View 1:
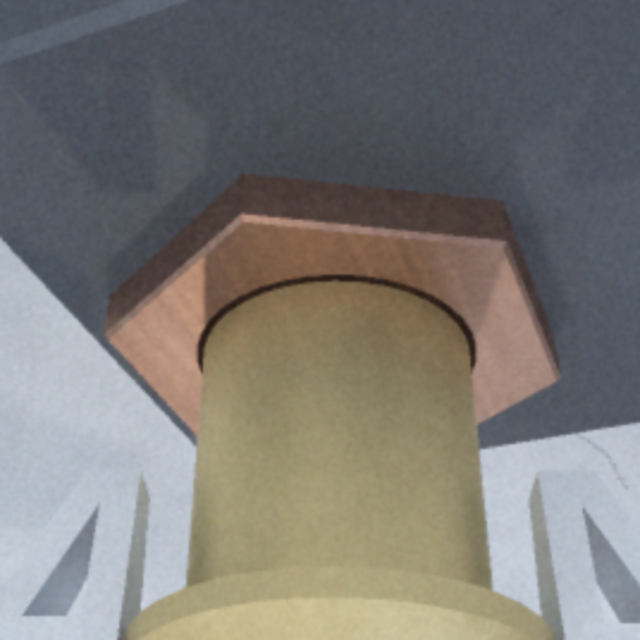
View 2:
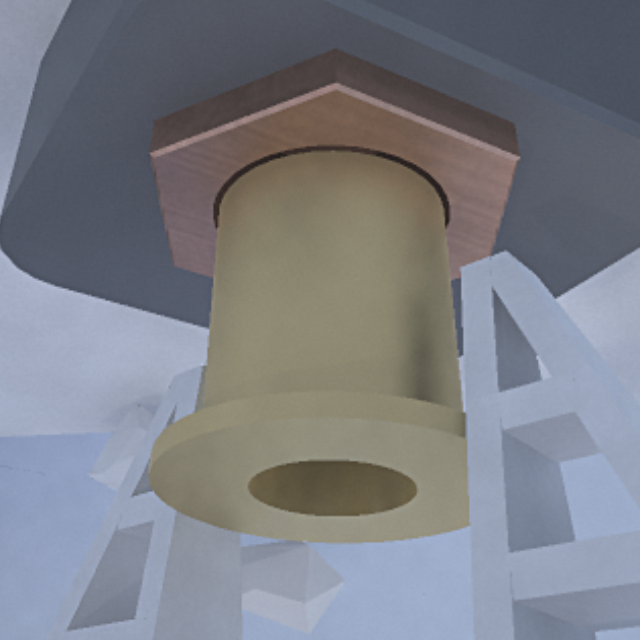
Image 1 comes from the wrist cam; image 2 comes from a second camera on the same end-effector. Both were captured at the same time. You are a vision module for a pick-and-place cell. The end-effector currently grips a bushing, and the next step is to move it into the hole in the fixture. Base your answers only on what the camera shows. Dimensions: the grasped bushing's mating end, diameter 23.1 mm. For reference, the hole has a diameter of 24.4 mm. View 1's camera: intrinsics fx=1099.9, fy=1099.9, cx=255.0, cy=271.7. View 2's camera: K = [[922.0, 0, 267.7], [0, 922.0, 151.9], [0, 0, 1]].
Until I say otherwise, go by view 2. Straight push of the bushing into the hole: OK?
Yes. It's lined up and straight, so guide it straight in.
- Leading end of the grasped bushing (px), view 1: (335, 362)
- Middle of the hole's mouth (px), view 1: (335, 360)
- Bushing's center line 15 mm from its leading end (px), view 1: (337, 520)
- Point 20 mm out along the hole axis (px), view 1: (337, 579)
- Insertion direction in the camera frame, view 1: [0.04, -0.78, 0.62]
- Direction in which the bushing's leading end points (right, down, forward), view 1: [0.04, -0.78, 0.62]
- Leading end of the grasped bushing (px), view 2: (330, 220)
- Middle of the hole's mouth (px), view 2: (330, 219)
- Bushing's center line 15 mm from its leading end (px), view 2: (331, 354)
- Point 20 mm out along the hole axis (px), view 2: (331, 403)
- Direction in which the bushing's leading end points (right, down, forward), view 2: [0.04, -0.78, 0.62]
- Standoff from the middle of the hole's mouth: 0 mm
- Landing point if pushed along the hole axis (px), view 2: (330, 219)
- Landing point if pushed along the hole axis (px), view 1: (335, 360)
